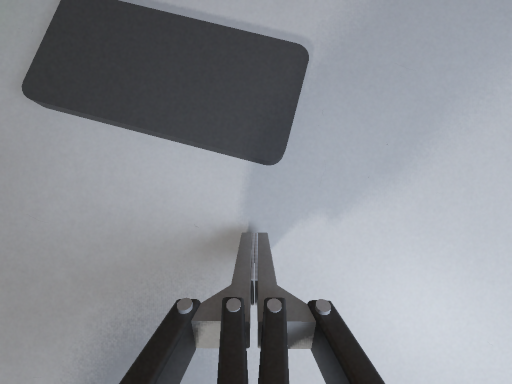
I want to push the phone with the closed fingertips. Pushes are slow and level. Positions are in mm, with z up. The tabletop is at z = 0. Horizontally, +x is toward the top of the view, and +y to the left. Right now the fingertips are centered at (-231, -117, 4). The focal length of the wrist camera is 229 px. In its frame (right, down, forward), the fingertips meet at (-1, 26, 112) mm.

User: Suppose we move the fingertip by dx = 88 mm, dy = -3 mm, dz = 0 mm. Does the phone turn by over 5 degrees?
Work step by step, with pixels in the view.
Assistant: The push goes from (254, 244) to (260, 80).
In the view, it goes mostly up.
The center of mass is at (170, 76).
The push's line passes right of the center of mass.
Pushing up, right of the center of mass, turns it counterclockwise.
Answer: Yes

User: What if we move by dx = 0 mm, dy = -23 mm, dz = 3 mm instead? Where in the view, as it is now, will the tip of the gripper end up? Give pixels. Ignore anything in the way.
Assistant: (303, 244)

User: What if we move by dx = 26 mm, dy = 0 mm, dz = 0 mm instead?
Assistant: (254, 191)

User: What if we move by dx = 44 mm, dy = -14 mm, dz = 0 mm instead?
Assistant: (281, 158)

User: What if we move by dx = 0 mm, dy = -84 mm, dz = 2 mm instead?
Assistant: (426, 244)

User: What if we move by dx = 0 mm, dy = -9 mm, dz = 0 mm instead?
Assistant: (273, 244)

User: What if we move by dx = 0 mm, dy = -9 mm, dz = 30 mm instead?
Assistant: (278, 249)

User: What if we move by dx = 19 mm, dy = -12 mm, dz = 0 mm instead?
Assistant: (279, 204)
